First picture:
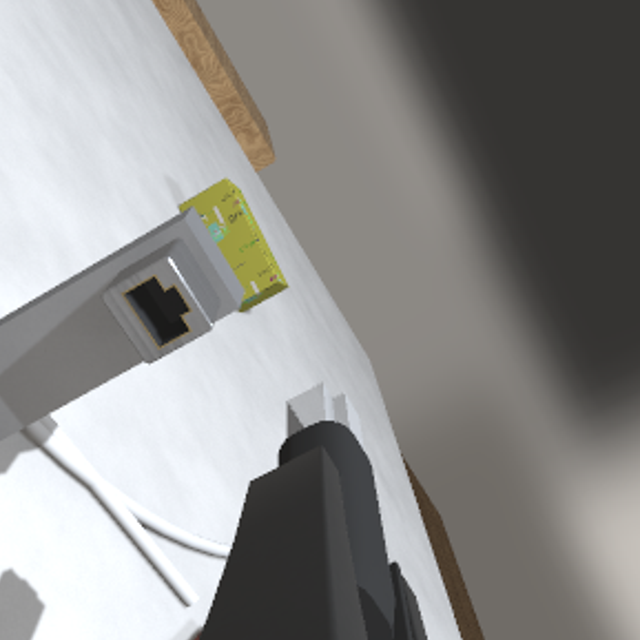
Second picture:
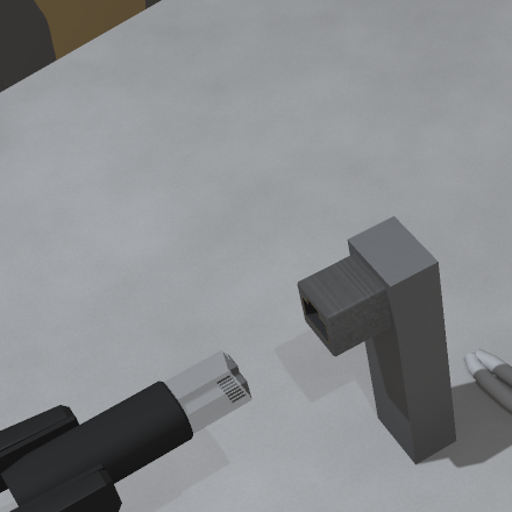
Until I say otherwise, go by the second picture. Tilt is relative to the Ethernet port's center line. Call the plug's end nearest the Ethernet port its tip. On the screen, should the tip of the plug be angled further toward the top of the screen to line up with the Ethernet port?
No

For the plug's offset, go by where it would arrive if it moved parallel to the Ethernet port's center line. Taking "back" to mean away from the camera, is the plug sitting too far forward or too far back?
too far forward

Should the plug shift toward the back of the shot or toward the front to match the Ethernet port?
Toward the back
